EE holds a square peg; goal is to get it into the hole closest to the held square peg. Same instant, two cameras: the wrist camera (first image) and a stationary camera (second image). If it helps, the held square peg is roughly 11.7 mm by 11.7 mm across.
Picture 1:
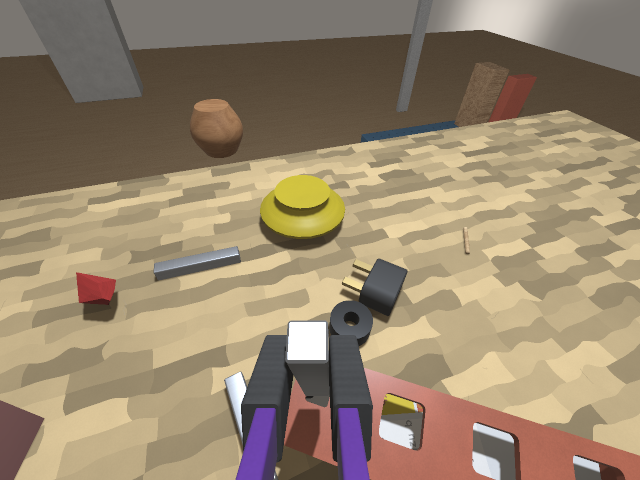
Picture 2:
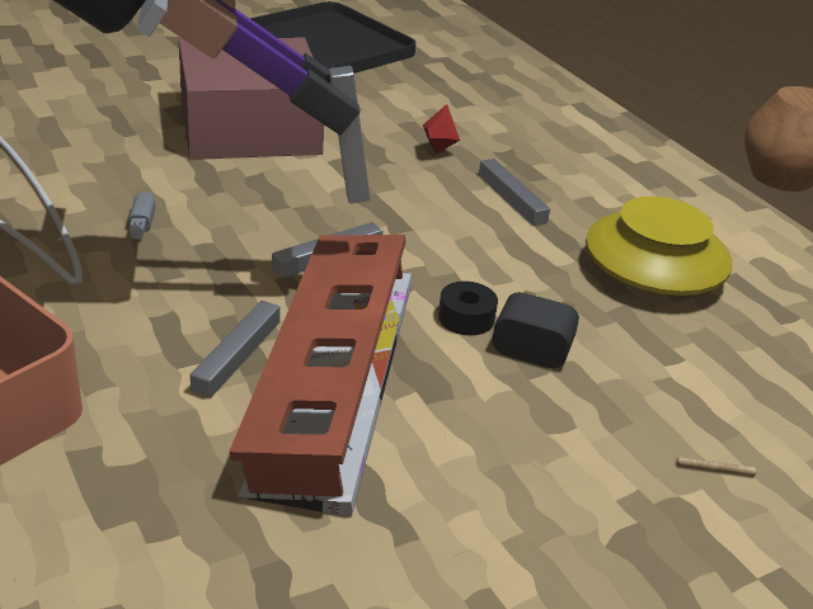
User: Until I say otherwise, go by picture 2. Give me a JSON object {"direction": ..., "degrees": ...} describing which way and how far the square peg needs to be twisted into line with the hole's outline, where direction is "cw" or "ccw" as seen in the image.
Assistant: {"direction": "cw", "degrees": 17}

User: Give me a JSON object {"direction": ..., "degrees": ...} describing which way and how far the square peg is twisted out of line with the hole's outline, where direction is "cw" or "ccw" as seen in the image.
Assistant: {"direction": "ccw", "degrees": 17}

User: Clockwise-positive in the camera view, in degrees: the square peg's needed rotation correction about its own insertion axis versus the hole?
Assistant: 17°
